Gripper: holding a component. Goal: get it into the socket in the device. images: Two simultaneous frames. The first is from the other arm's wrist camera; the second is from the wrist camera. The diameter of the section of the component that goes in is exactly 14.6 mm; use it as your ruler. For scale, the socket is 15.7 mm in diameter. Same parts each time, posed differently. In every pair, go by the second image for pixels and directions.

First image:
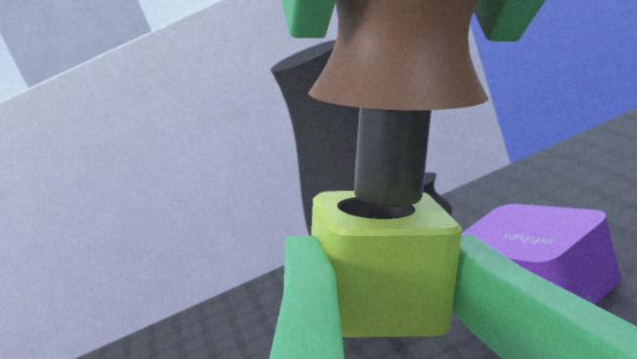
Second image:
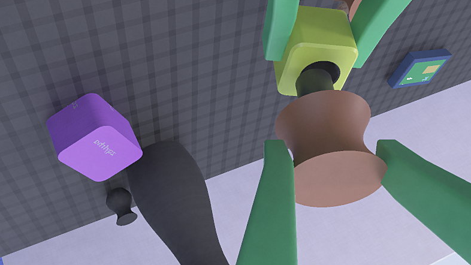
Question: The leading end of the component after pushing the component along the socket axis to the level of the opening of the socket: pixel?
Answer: (312, 77)

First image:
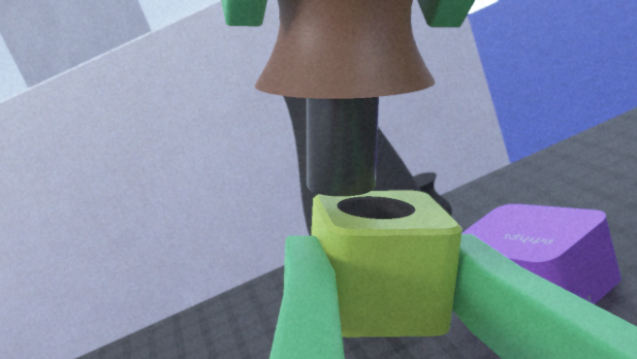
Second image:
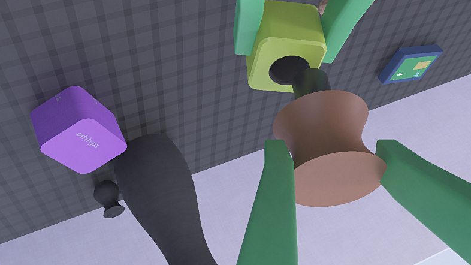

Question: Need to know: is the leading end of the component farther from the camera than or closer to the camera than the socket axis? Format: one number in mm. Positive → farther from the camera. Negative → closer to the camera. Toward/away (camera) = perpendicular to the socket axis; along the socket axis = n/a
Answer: +3

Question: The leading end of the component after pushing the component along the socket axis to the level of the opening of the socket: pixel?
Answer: (308, 72)

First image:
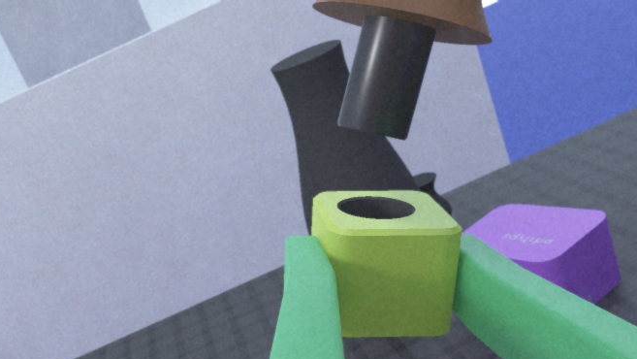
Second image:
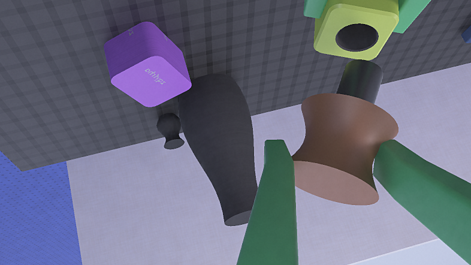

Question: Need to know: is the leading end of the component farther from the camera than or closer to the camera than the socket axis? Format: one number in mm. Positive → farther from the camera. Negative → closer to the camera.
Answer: -1

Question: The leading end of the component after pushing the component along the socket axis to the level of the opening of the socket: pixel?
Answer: (364, 36)

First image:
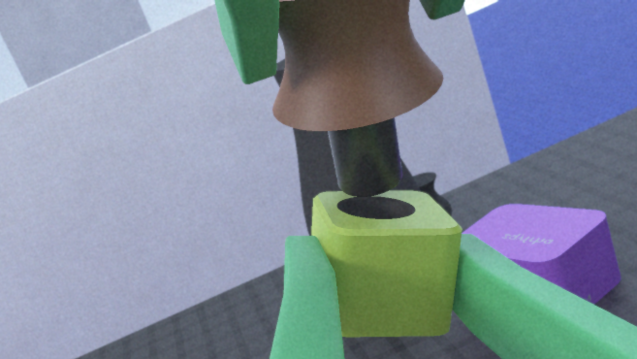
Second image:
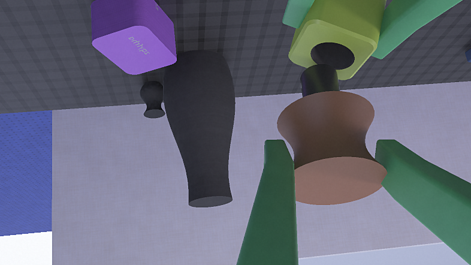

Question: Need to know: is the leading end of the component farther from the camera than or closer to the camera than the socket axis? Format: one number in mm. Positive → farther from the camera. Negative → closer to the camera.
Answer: +10

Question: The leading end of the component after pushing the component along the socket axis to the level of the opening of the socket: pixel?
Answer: (319, 69)
